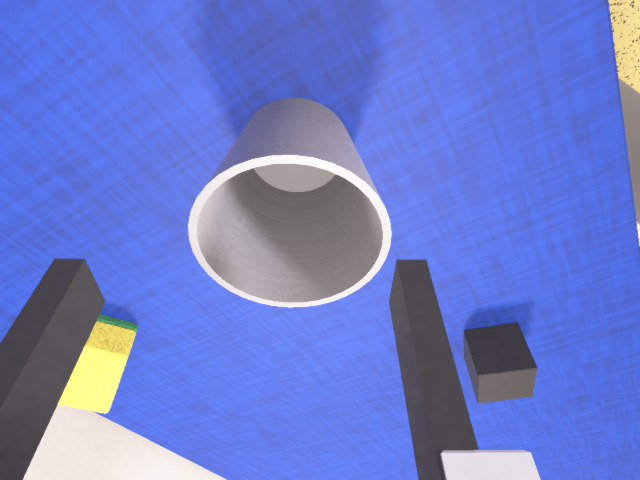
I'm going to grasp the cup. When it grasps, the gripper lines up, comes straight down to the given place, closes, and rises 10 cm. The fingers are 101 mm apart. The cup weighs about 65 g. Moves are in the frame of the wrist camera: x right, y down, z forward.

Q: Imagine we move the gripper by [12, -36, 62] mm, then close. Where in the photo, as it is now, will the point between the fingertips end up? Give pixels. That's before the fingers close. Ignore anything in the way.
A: [292, 194]

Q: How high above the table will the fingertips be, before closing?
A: 44 mm

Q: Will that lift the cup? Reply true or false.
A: true
